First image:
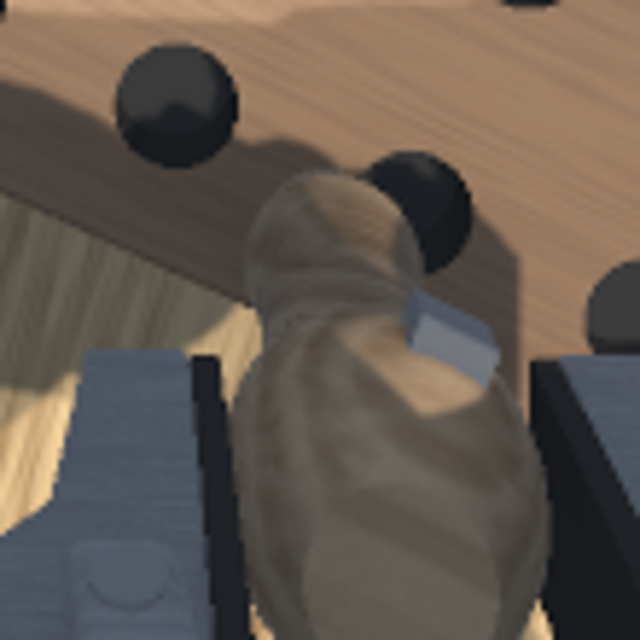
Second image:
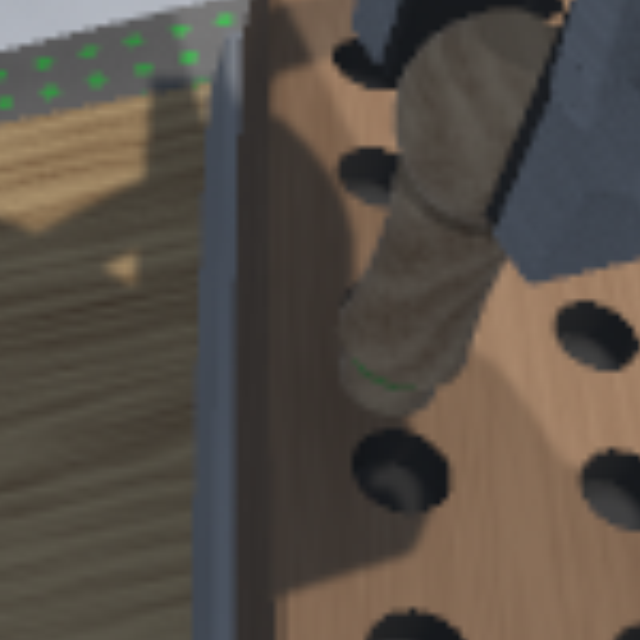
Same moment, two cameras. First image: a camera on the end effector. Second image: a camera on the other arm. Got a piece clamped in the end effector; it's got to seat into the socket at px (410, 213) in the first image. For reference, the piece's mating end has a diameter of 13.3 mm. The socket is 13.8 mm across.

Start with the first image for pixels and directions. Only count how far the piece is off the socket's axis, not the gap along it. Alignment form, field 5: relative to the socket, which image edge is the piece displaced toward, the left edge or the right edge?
Left edge
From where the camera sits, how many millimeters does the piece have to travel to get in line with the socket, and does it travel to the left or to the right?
9.4 mm, to the right
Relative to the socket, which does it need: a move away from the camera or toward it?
away
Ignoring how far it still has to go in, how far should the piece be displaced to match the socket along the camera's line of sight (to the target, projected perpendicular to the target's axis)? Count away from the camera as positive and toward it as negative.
+4.4 mm
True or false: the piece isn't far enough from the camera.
True
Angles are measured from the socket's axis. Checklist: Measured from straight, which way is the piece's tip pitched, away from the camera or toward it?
The tip is pitched 7° away from the camera.
